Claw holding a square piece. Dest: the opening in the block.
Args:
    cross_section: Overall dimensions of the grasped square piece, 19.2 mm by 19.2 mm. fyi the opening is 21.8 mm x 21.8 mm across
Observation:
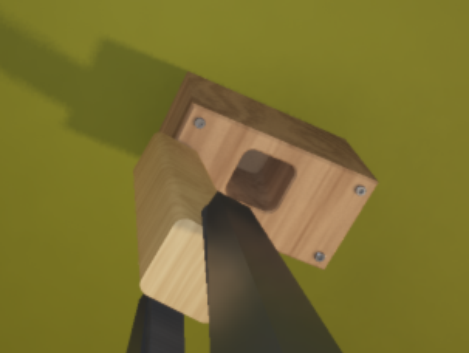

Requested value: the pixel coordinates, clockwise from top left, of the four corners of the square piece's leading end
(156, 129), (201, 154), (175, 198), (130, 174)
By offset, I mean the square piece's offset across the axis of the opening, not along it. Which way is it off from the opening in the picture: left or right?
Left
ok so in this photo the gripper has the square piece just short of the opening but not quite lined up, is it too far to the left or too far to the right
too far to the left
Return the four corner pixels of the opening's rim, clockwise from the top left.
(247, 147), (299, 168), (272, 215), (221, 195)
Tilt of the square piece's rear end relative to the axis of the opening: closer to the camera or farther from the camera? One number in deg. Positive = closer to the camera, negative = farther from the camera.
8.9
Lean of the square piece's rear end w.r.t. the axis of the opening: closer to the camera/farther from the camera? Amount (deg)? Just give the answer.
8.9° closer
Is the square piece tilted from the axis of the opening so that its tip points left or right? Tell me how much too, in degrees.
5.9° left
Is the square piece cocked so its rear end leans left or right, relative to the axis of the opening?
Right
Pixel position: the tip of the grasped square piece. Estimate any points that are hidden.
(166, 164)
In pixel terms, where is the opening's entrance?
(260, 182)
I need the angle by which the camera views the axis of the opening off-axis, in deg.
29.5
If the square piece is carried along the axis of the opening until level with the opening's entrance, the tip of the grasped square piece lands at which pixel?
(166, 159)
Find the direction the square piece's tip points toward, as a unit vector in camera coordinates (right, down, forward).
[-0.10, -0.13, 0.99]
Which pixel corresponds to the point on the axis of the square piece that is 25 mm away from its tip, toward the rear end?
(172, 186)
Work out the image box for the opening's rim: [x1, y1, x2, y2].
[221, 147, 299, 215]
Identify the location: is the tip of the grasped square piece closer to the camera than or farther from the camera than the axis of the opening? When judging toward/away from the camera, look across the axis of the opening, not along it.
Closer
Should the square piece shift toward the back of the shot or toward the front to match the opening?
Toward the back
